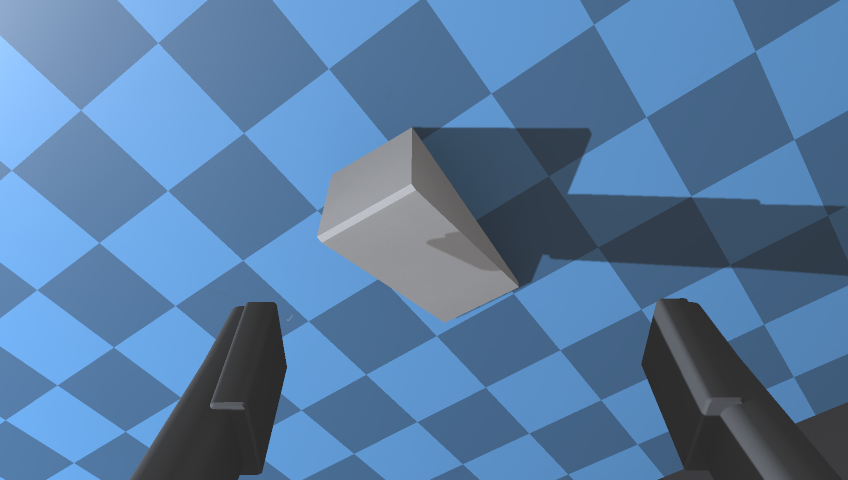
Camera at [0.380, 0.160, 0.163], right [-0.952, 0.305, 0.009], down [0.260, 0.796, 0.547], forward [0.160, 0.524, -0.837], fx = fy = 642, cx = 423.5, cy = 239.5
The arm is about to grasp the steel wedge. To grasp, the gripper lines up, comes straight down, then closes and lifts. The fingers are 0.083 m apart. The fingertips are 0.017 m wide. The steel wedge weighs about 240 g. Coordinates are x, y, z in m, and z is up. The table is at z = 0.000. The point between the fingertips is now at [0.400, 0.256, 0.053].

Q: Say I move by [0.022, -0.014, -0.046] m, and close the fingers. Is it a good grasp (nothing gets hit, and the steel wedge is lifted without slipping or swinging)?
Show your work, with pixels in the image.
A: Open fingertips: [218, 210] and [514, 207]
Their height above the table: 0.007 m
Way in: clear.
The fingers overlap it by 0.025 m from their tips.
Width at the pads: 0.037 m
Once gripped, the pads press on it head-on.
Weight: about 240 g
Center of mass: [414, 230], 0.007 m horizontally from the middle of where it's gripped
The pads can hold that.
Answer: Yes
